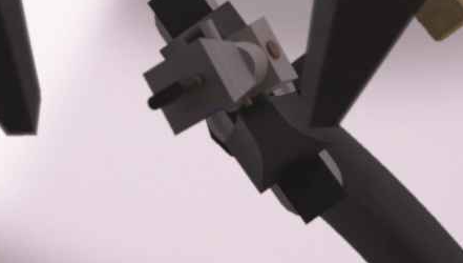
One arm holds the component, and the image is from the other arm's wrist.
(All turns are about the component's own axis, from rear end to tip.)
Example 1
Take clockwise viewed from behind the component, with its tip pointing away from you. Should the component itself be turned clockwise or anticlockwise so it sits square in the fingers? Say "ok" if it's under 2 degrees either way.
Clockwise
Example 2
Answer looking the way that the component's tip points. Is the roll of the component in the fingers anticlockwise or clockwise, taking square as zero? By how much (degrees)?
Anticlockwise, 8 degrees
